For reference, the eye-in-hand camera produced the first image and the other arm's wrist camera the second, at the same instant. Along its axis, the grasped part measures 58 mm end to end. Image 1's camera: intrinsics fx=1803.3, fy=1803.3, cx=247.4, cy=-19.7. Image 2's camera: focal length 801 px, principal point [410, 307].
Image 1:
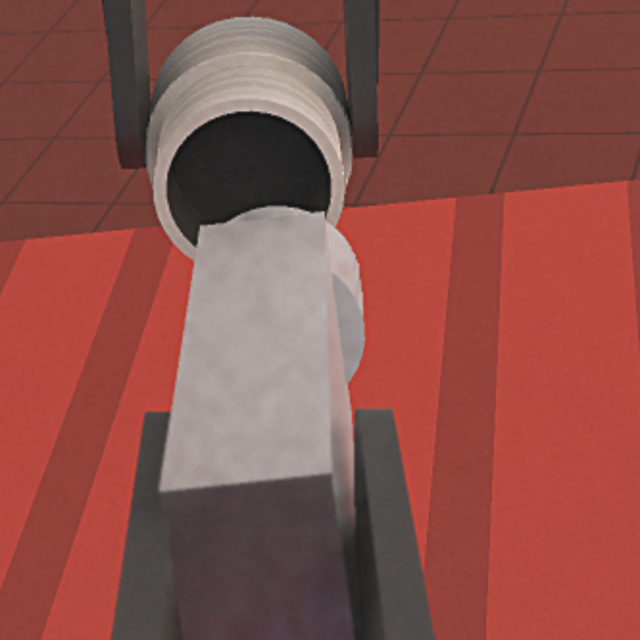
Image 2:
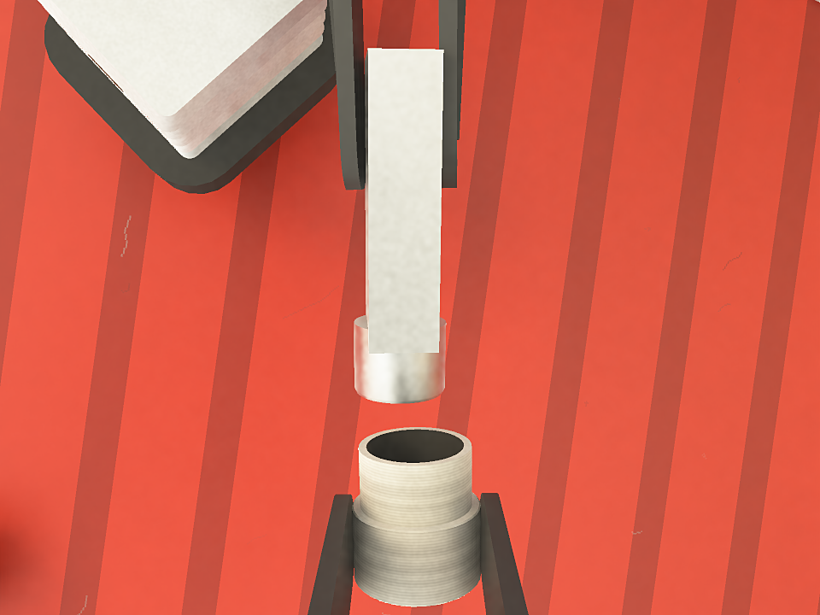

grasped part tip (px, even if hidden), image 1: [278, 280]
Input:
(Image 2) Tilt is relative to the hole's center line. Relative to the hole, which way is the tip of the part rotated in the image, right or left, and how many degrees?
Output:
Left, 2 degrees
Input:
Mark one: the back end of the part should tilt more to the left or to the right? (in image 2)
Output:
left
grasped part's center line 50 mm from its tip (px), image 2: [401, 103]
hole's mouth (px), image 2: [415, 445]
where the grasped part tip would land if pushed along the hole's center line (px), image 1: [277, 247]
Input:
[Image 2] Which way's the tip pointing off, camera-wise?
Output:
Away from the camera.
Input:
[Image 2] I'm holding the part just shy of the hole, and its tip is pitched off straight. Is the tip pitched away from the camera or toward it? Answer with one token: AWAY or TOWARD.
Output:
AWAY
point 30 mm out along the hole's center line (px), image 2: [411, 273]
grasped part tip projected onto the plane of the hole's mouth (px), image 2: [400, 433]
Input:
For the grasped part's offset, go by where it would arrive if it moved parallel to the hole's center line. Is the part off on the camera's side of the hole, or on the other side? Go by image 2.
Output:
the other side
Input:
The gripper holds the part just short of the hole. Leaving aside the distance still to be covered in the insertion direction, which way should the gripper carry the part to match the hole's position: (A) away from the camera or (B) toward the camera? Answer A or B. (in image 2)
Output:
B
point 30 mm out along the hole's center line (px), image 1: [248, 321]
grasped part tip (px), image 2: [399, 389]
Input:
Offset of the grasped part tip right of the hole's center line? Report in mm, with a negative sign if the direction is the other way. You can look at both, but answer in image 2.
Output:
-2.5
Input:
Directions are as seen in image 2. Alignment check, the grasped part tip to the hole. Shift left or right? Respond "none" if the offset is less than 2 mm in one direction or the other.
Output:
right
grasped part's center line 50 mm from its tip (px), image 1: [268, 557]
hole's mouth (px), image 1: [248, 189]
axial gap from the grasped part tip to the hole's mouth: 8.1 mm
